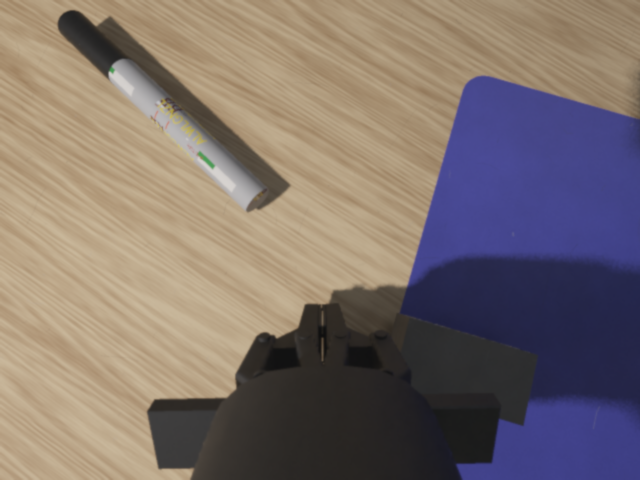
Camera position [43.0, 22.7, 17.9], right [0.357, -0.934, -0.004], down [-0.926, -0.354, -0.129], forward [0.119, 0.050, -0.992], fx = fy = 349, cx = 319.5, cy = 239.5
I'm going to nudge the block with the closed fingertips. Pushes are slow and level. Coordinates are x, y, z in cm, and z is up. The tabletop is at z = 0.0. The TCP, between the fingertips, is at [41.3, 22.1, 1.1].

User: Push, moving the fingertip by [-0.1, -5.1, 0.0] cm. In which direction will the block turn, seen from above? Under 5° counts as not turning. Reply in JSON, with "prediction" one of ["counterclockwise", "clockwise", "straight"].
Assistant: {"prediction": "counterclockwise"}

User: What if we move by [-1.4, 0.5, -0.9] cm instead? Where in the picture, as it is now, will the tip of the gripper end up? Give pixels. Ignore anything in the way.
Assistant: [302, 346]

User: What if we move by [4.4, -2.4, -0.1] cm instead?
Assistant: [400, 255]

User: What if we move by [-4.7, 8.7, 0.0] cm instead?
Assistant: [111, 351]

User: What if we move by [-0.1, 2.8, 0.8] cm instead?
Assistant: [264, 305]

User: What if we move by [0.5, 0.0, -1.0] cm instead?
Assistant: [326, 311]
